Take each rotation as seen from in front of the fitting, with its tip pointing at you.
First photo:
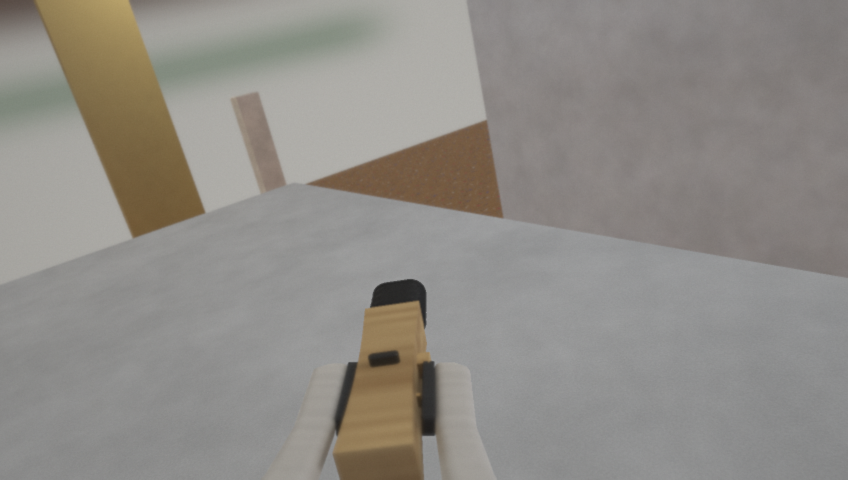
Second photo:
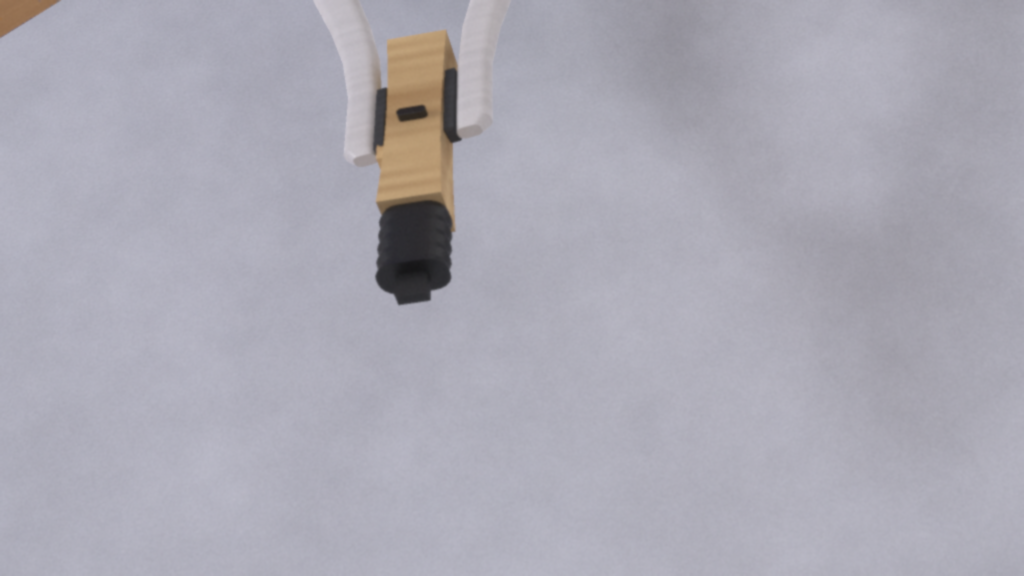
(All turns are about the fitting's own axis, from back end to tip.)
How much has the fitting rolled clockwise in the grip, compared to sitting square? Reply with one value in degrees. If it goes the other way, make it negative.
8

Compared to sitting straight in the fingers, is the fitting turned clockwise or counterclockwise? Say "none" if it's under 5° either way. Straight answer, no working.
clockwise
